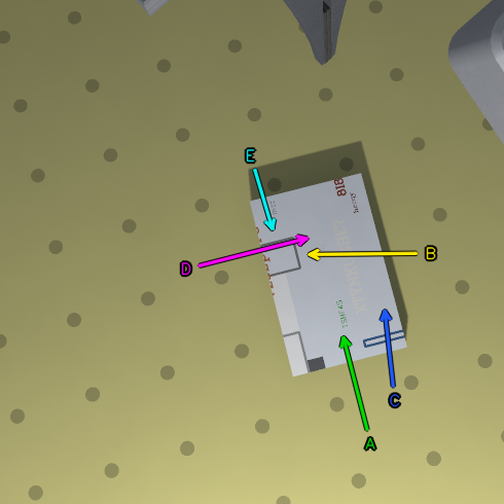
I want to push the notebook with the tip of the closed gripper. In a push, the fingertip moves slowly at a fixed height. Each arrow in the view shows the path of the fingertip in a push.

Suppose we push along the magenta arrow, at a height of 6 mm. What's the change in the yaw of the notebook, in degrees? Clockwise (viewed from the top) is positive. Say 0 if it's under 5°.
21
